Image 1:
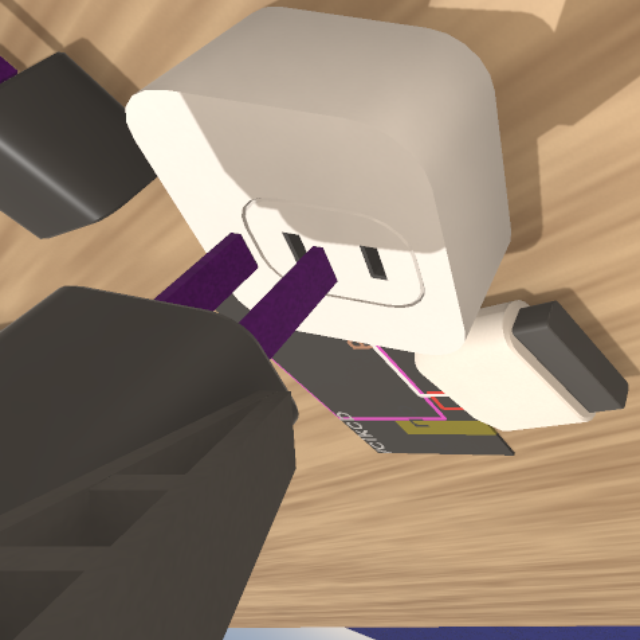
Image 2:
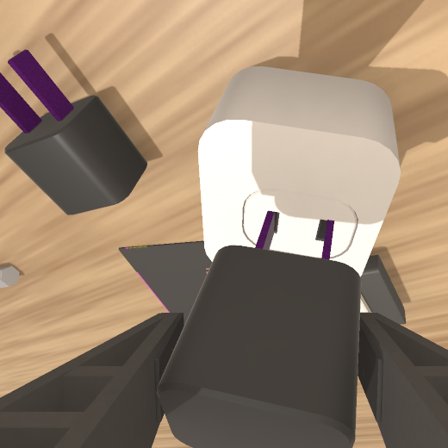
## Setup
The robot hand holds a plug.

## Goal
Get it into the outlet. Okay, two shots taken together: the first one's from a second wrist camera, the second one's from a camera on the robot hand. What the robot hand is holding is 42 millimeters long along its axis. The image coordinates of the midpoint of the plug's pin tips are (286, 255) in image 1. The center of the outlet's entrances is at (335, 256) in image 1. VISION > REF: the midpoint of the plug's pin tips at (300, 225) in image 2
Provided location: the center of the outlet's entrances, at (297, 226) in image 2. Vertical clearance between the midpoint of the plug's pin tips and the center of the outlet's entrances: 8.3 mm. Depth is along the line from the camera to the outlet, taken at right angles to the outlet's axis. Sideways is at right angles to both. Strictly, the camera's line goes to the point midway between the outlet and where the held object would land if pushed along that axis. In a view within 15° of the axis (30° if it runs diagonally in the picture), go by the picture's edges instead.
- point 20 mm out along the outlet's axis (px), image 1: (257, 364)
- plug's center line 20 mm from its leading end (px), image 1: (168, 372)
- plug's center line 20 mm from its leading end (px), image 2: (282, 300)
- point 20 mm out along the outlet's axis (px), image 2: (287, 295)
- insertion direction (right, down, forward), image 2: [0.16, -0.67, 0.72]
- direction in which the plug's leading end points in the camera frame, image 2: [0.22, -0.61, 0.76]
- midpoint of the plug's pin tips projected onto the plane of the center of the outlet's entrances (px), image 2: (303, 199)
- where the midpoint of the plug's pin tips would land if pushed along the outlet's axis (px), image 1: (319, 214)
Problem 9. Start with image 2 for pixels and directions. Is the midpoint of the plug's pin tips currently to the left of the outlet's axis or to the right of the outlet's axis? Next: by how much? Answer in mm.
0 mm
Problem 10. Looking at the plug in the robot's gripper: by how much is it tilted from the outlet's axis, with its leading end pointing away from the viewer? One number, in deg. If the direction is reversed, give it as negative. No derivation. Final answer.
4
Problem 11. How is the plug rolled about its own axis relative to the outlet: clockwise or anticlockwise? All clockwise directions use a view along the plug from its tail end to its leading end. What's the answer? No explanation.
anticlockwise
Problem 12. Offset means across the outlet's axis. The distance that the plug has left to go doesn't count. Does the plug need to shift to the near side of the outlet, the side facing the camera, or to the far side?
far
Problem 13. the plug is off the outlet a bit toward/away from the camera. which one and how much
toward, 9 mm
